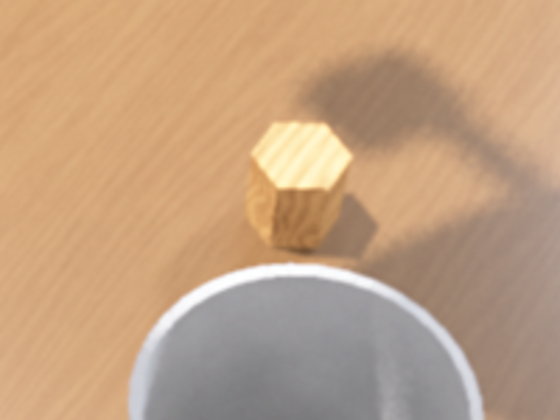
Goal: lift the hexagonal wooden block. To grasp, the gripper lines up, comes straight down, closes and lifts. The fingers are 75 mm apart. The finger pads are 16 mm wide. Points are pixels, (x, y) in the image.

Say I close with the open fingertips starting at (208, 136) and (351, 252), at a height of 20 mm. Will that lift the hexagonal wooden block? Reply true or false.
true
